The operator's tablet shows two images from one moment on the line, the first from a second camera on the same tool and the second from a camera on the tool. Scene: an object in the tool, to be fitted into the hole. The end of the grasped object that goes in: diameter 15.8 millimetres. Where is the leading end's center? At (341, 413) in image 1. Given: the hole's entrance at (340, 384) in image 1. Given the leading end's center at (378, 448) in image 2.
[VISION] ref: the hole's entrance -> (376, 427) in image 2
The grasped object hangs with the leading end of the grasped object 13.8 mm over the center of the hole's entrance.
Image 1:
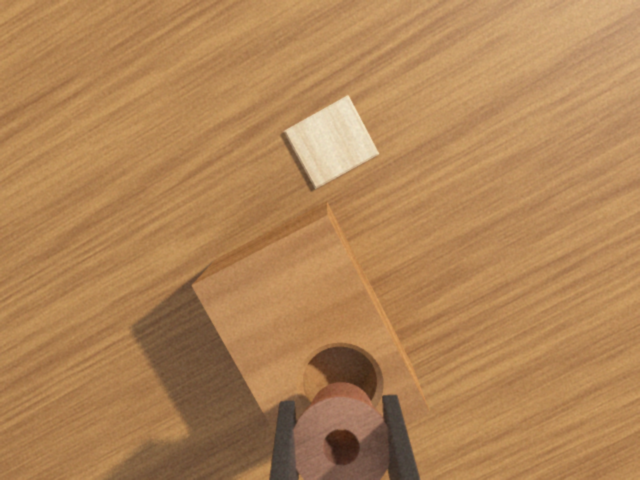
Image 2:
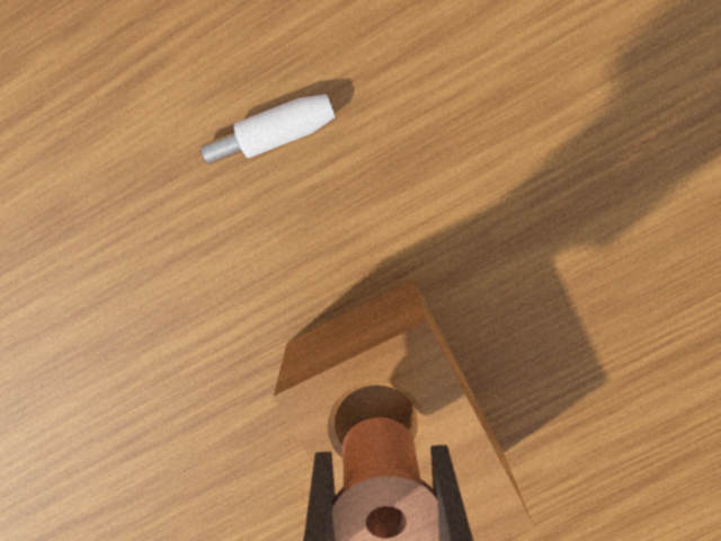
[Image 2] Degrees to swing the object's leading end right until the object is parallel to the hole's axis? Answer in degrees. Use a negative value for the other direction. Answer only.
+1.1
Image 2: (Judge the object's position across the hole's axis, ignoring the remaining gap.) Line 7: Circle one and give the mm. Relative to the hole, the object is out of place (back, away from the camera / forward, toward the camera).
Forward, toward the camera, 2.0 mm
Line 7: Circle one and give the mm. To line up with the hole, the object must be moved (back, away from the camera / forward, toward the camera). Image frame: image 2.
Back, away from the camera, 2.0 mm
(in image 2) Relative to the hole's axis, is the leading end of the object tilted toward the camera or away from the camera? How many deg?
toward, 7.7 deg
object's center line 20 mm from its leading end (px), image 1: (341, 442)
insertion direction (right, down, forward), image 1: [0.03, -0.16, 0.99]
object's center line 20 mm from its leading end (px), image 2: (385, 512)
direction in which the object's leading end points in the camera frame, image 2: [-0.02, -0.38, 0.93]
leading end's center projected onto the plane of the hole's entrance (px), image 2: (376, 419)
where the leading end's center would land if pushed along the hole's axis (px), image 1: (340, 391)
